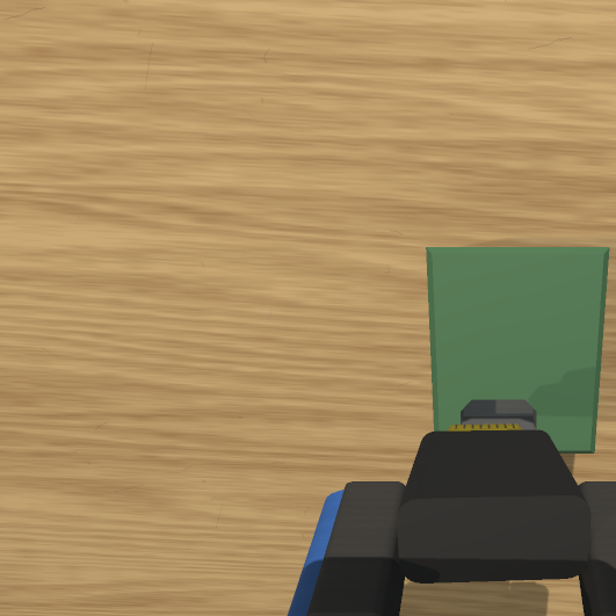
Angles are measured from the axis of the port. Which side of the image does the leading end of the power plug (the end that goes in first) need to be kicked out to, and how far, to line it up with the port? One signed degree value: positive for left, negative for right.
-3°

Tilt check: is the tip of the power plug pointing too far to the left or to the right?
left

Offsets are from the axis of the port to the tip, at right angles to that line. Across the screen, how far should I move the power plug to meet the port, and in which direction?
3.7 mm to the right

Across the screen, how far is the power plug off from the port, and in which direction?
3.7 mm to the left

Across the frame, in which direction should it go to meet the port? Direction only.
right

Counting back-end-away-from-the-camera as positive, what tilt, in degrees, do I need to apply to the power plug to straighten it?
4 degrees

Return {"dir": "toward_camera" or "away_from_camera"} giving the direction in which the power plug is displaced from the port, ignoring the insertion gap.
{"dir": "toward_camera"}
